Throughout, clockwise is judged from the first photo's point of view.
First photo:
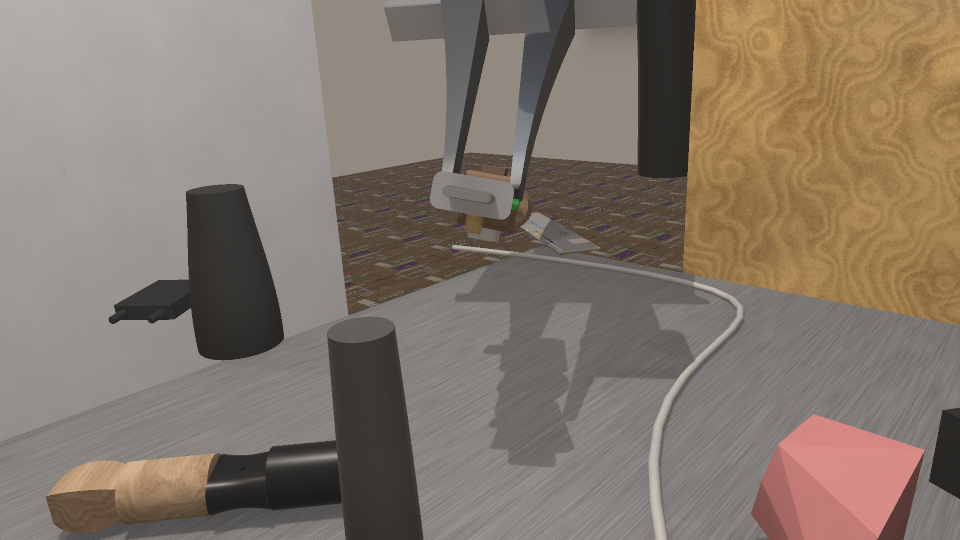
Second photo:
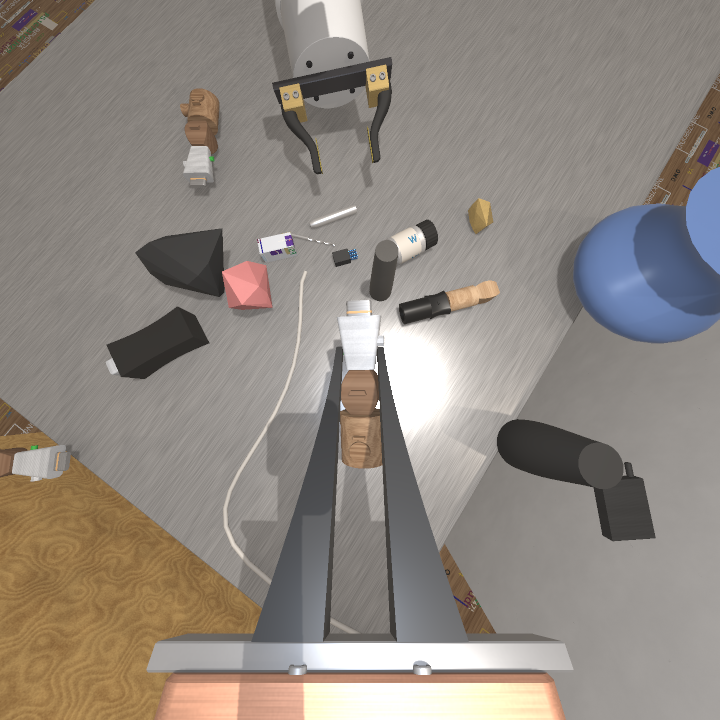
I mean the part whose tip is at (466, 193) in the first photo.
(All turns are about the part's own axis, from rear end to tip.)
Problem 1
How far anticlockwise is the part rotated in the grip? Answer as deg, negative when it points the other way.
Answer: -11
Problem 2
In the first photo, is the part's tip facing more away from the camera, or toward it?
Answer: toward
